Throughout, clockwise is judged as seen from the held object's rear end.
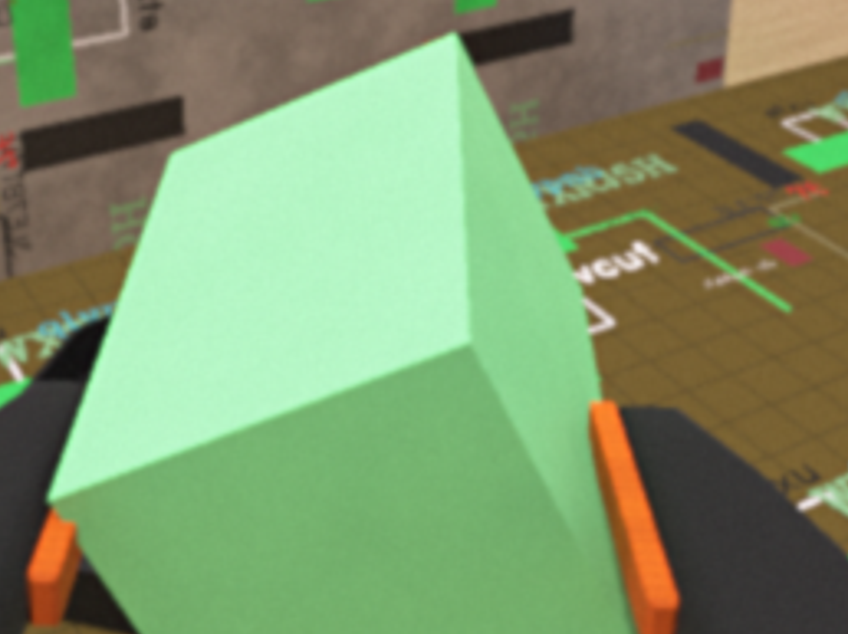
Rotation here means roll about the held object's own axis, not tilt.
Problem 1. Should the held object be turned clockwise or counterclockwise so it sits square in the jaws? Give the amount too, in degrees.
Clockwise, 28.2 degrees
